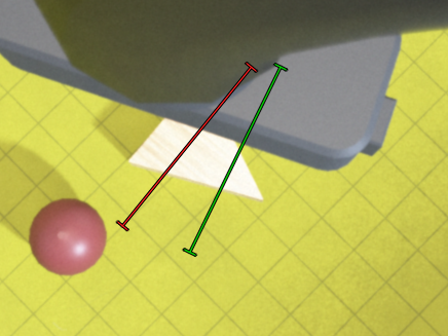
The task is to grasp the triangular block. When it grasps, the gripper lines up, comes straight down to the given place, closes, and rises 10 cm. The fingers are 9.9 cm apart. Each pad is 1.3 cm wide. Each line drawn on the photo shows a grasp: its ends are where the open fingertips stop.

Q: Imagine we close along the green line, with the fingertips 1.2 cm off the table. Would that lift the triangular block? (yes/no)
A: yes
